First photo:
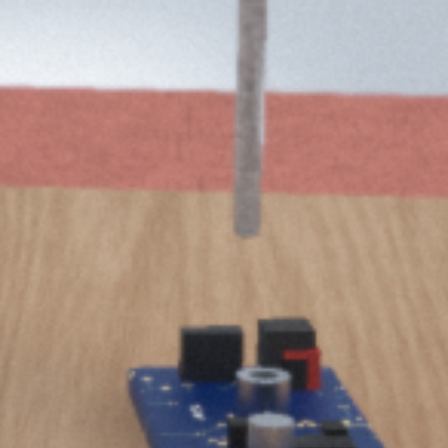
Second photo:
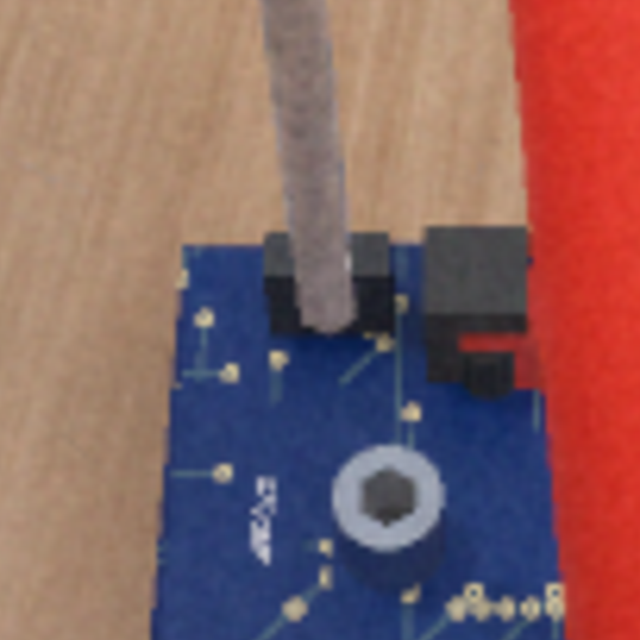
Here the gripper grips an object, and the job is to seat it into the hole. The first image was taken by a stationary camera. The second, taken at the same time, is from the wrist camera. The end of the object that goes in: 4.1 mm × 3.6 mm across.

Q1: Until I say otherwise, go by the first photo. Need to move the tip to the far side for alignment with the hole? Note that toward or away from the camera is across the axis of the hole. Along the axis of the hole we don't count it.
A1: no

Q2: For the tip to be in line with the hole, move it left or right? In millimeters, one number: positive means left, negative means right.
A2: -3.1
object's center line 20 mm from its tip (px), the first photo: (250, 98)
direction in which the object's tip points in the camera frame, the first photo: [-0.01, 0.99, 0.15]
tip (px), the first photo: (246, 235)
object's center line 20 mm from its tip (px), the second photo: (307, 125)
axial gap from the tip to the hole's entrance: 20.5 mm
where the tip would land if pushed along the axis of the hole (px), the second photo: (347, 476)
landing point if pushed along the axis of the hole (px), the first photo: (242, 372)
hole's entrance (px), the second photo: (387, 496)
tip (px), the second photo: (328, 309)
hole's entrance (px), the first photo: (263, 375)
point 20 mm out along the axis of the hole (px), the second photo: (370, 333)

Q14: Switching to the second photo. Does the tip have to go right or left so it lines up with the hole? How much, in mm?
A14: right, 2.7 mm

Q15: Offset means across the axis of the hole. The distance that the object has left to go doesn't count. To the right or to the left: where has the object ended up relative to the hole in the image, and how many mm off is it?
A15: To the left, 2.7 mm
